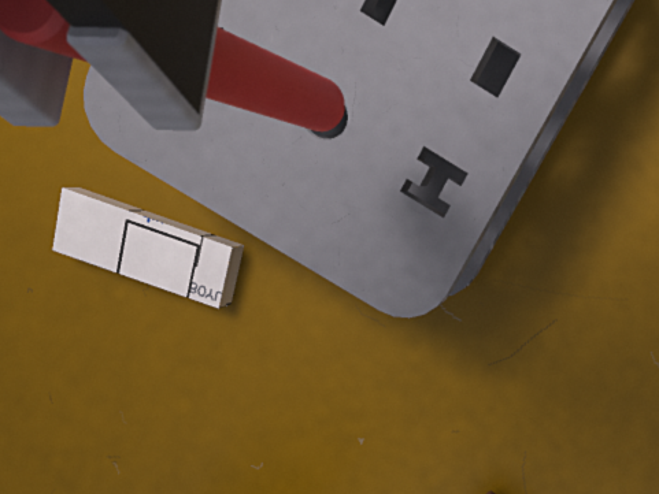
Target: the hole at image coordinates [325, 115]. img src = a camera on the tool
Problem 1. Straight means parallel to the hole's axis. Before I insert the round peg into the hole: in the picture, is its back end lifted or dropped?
Lifted

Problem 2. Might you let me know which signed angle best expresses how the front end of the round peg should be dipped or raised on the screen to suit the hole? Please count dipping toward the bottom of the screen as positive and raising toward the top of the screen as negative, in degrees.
-2.6°

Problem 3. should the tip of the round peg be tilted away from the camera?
yes

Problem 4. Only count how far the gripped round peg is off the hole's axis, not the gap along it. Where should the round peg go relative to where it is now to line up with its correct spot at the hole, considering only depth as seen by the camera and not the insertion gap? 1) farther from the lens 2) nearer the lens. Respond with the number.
1

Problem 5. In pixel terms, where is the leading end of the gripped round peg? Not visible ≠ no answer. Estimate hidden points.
(321, 105)

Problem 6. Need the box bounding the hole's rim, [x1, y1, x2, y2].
[303, 92, 346, 138]

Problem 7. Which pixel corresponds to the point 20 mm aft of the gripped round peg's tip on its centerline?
(261, 81)

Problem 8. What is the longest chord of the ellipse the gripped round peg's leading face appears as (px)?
46

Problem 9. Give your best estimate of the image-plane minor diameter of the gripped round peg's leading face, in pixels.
41

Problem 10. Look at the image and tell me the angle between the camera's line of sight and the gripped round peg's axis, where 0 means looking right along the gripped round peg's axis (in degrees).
26.9

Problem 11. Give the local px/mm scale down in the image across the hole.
4.8

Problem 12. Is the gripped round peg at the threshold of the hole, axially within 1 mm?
No

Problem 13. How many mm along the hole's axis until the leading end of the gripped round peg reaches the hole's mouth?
28 mm

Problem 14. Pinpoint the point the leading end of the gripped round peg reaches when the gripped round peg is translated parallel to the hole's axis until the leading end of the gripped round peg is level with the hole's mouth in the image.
(372, 119)

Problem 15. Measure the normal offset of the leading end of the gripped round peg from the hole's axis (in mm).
10
